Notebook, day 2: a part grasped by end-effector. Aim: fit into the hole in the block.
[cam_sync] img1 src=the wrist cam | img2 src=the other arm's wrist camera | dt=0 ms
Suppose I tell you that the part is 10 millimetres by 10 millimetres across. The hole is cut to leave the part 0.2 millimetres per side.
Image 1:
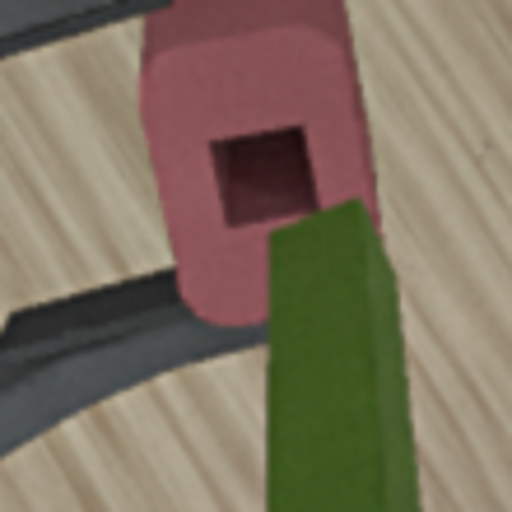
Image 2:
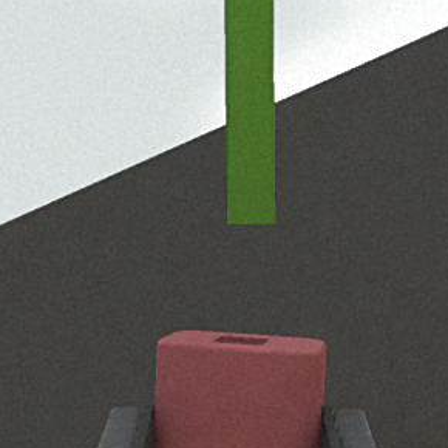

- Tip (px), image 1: (333, 257)
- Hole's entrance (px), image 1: (264, 176)
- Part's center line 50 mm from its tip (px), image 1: (344, 492)
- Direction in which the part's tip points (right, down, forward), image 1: [0.00, -0.39, 0.92]

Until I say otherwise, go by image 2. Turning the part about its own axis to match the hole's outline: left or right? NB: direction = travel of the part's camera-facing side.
Left

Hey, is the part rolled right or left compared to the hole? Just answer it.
Right
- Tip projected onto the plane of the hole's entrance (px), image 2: (245, 336)
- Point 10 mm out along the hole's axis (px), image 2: (243, 291)
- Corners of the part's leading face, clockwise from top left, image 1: (265, 232), (361, 194), (400, 282), (305, 319)
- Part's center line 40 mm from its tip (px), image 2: (248, 31)

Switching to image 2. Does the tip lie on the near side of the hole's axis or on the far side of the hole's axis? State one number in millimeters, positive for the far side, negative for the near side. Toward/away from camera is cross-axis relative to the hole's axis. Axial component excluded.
7

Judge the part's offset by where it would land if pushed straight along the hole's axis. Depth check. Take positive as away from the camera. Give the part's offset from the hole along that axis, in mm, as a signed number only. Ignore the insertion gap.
+7
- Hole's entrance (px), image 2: (241, 340)
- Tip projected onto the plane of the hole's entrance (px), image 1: (326, 161)
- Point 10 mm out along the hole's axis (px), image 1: (265, 215)
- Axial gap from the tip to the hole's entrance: 24 mm
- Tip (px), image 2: (250, 224)

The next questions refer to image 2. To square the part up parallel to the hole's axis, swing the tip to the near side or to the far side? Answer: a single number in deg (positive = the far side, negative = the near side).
0

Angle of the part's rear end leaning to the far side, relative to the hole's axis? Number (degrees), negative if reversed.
0

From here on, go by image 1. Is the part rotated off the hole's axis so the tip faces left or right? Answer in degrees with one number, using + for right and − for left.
1
